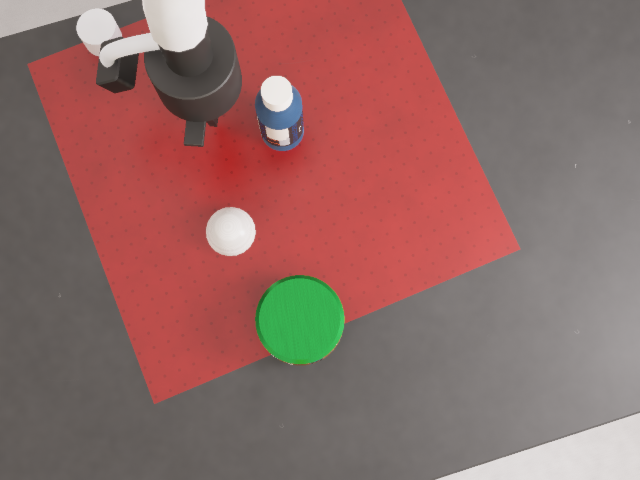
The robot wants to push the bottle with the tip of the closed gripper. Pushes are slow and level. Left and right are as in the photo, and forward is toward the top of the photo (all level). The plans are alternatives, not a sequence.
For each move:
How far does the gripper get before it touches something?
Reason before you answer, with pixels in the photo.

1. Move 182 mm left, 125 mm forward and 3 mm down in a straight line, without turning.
Path of the gripper's tip: (214, 120) to (45, 8)
Height above the table: 15 mm to 12 mm
After 128 mm, a finger hits the cylinder at (108, 39).
Answer: About 128 mm

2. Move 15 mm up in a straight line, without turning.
Path of the gripper's tip: (214, 120) to (212, 115)
Height above the table: 15 mm to 31 mm
Nothing is in the way.
Answer: All the way
